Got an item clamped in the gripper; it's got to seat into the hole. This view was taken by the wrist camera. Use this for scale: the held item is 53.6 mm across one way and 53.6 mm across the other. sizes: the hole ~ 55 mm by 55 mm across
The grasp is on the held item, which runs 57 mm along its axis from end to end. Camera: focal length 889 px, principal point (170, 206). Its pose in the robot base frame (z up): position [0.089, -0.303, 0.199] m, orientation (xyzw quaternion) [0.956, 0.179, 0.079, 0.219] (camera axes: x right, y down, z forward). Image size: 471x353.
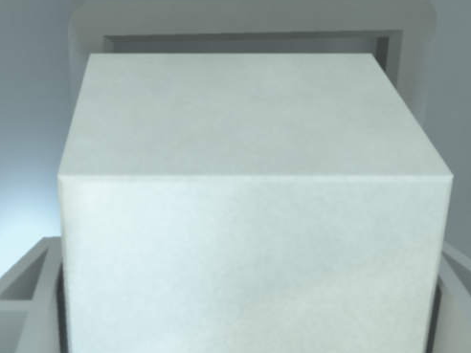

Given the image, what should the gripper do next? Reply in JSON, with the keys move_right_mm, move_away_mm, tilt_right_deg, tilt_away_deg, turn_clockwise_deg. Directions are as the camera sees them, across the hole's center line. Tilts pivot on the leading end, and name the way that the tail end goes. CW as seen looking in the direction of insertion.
{"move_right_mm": 4.9, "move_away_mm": 1.7, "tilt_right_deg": 4, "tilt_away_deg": 1, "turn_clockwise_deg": 0}

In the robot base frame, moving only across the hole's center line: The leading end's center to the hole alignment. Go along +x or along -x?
+x

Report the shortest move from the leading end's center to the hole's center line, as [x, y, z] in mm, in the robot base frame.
[4.8, 1.9, 0.0]

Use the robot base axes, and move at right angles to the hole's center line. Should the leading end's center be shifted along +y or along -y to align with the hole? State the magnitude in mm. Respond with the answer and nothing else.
2 mm +y

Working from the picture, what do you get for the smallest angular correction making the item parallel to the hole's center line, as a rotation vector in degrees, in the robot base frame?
[-2, 4, 0]

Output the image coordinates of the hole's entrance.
(248, 170)

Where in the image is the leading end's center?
(226, 178)

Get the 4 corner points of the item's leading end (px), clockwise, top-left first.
(94, 55), (366, 55), (342, 287), (103, 287)

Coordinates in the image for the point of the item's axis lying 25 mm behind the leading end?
(234, 237)

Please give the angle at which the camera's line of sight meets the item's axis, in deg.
25

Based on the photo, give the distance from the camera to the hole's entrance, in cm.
18.7 cm

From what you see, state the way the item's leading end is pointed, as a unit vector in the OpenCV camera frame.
[0.00, -0.45, 0.89]

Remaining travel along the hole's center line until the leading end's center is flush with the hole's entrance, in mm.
4 mm

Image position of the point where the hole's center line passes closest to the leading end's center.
(251, 178)

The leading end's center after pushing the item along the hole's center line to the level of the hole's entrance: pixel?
(224, 171)
